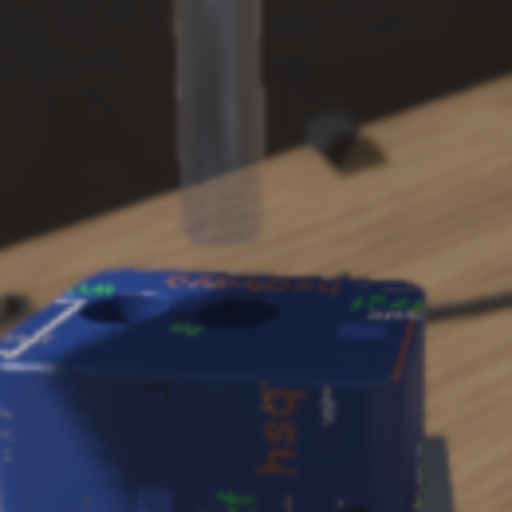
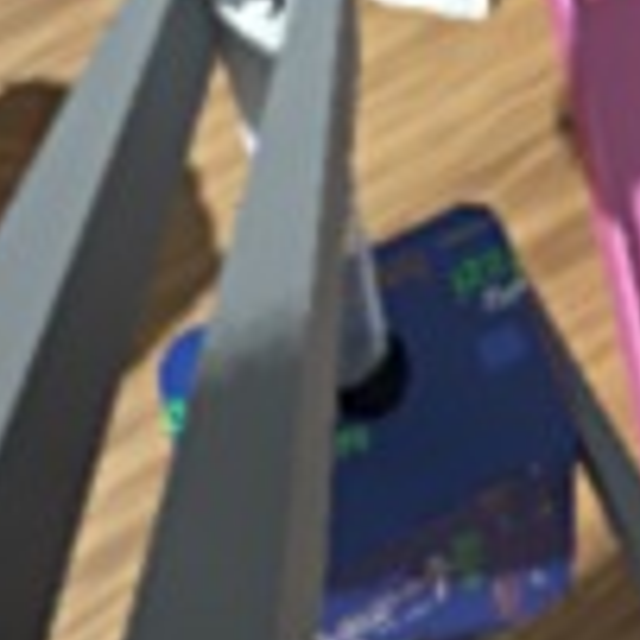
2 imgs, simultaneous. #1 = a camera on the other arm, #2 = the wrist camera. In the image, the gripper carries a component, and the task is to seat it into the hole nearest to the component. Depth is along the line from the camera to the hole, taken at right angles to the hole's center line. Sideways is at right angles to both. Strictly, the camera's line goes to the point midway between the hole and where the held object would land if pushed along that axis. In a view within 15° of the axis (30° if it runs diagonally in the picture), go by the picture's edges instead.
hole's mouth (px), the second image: (367, 373)
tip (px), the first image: (222, 237)
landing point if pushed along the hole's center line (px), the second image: (353, 371)
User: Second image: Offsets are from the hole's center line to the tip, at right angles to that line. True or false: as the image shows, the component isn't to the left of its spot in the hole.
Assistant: False
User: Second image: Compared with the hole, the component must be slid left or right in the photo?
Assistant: Right
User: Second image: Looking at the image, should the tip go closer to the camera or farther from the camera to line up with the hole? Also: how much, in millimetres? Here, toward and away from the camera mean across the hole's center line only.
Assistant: closer, 0.7 mm
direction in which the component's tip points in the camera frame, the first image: [-0.03, 0.97, 0.22]
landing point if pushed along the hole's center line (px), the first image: (226, 308)
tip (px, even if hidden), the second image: (346, 345)
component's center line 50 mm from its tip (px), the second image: (292, 114)
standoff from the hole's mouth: 8.1 mm
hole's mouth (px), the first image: (236, 311)
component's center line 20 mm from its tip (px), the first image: (219, 47)
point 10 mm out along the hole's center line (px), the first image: (232, 222)
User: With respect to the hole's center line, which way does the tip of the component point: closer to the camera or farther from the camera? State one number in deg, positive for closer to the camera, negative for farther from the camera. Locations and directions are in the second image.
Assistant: 1
